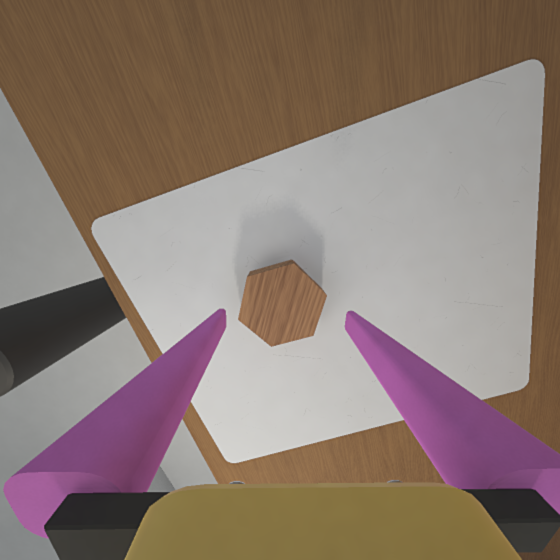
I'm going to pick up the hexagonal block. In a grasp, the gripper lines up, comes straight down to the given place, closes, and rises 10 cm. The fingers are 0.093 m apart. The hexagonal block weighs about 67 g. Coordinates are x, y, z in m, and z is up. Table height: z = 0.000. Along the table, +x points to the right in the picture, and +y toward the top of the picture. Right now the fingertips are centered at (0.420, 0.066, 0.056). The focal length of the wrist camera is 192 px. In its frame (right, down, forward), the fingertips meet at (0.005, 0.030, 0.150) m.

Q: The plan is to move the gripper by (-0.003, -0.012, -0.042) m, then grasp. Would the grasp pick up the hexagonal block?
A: Yes

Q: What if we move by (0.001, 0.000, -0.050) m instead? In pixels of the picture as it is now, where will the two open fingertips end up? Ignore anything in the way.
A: (239, 295) and (329, 296)

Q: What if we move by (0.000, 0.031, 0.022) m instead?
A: (214, 289) and (361, 292)

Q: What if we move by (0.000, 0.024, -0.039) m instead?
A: (234, 274) and (333, 276)

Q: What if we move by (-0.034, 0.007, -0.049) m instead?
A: (203, 288) and (295, 290)
